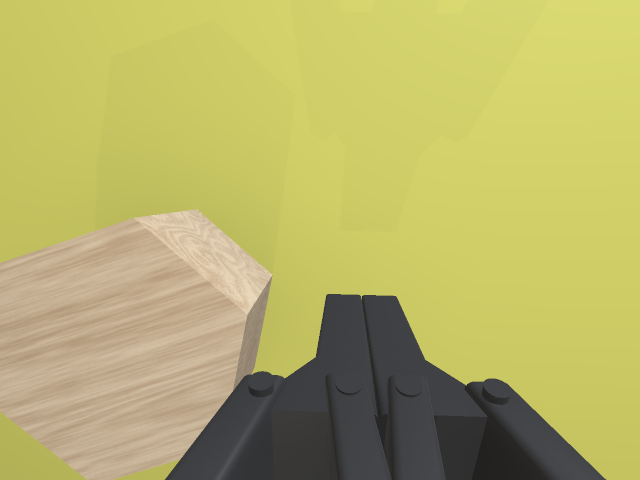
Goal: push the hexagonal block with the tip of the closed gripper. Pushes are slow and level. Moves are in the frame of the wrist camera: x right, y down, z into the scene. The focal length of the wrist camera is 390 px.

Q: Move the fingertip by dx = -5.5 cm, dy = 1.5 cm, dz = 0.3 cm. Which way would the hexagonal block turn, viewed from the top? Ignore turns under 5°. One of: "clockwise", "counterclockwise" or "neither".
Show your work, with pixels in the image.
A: The push goes from [359, 326] to [154, 380].
In the image, it goes mostly left.
The center of mass is at [153, 326]. Projected to the push's height, it's at [143, 333].
The push's line passes below the center of mass.
Pushing left, below the center of mass, turns it clockwise.
Answer: clockwise
